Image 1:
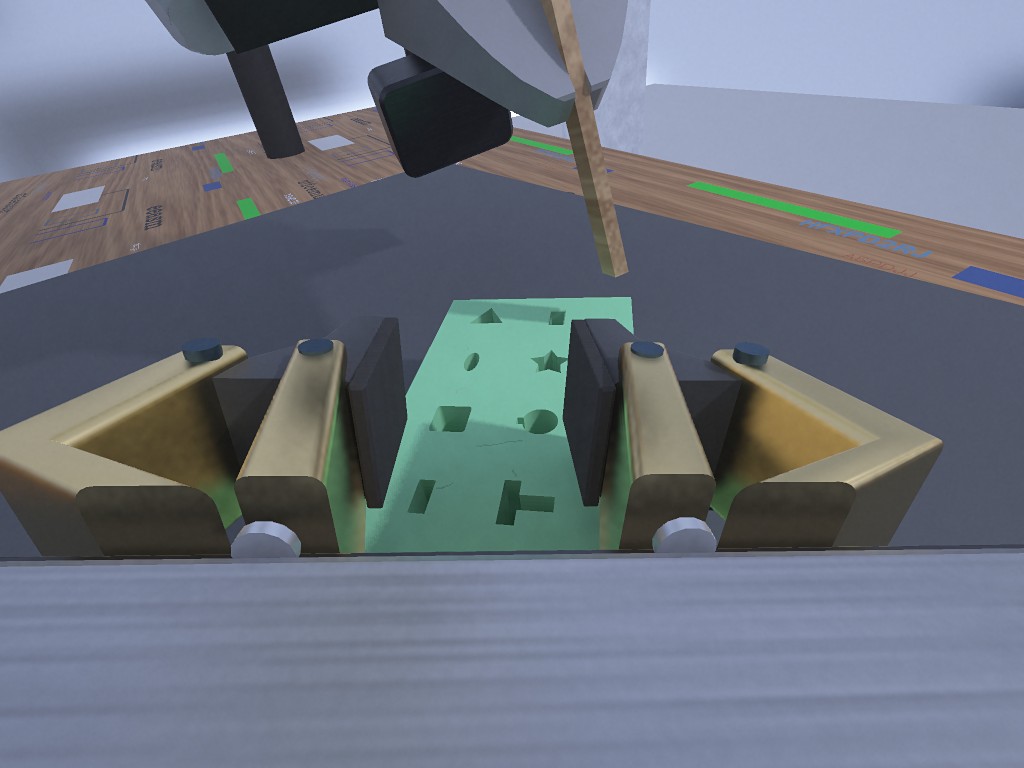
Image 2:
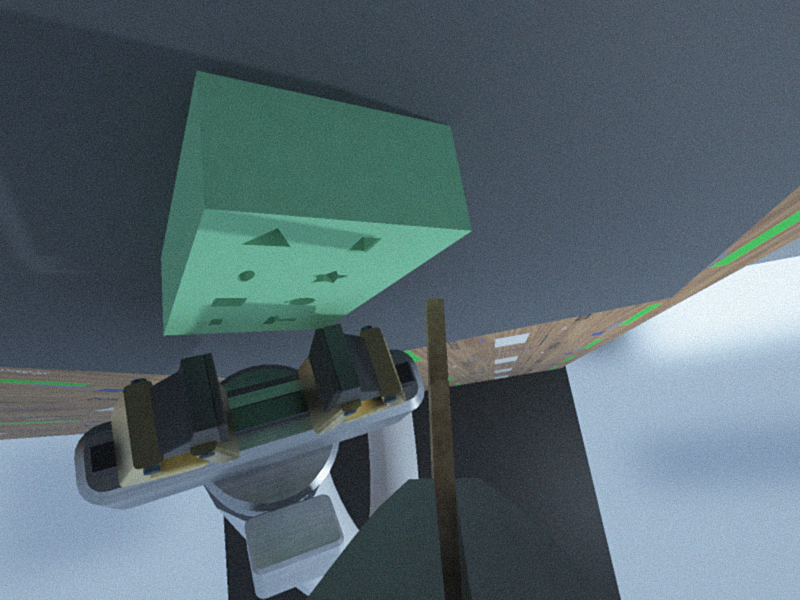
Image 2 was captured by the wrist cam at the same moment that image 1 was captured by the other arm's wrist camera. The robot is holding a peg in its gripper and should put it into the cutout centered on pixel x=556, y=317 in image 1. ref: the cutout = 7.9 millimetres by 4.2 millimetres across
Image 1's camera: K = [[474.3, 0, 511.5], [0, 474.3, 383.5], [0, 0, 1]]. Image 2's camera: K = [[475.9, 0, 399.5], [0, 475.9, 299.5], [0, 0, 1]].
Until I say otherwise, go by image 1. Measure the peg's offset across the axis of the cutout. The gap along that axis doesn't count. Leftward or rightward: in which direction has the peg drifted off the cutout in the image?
Rightward
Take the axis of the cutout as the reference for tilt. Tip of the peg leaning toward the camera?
Yes
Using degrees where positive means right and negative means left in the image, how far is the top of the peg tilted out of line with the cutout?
-13°
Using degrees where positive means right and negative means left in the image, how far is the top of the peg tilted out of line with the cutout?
-13°
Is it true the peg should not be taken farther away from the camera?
No
